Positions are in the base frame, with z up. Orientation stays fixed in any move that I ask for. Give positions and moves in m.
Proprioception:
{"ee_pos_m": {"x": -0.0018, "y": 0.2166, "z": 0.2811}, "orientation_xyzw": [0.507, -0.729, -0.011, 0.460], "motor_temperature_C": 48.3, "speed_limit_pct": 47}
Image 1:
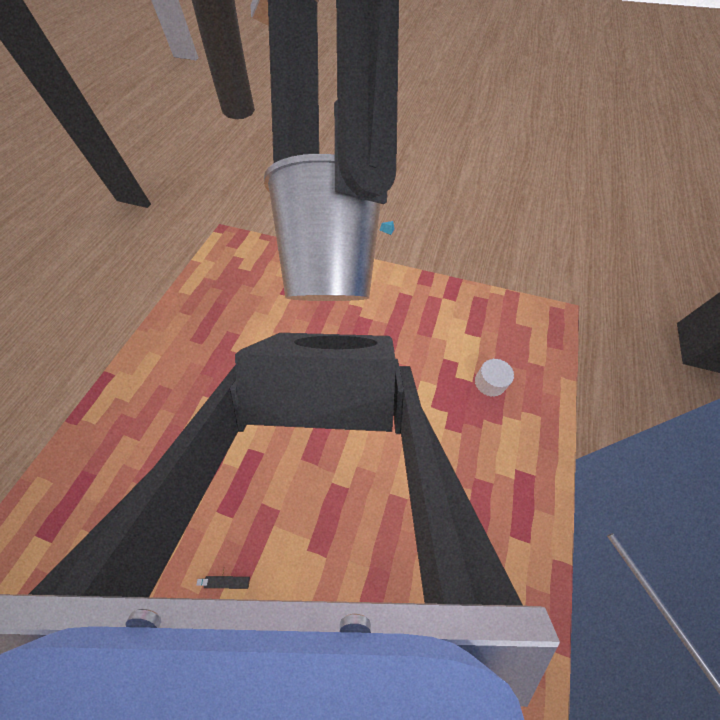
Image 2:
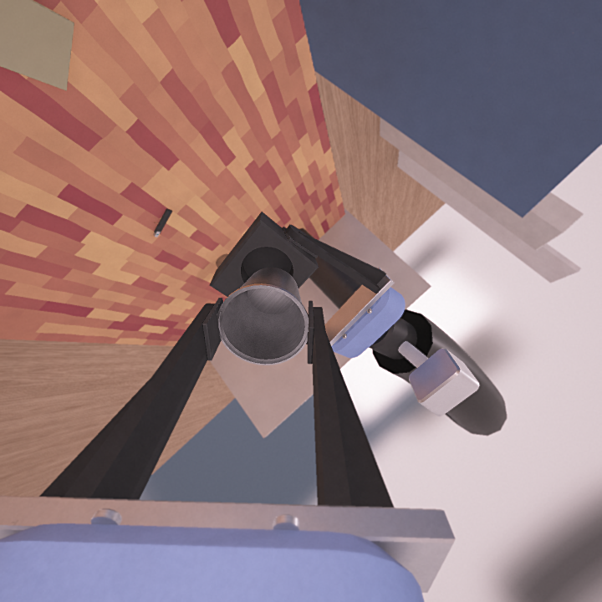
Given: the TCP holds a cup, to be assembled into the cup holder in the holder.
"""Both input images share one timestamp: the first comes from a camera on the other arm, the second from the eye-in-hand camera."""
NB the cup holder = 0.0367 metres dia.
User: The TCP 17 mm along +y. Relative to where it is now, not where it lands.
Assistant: {"x": 0.0000, "y": 0.0170, "z": 0.0000}
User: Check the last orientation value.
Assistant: [0.507, -0.729, -0.011, 0.460]
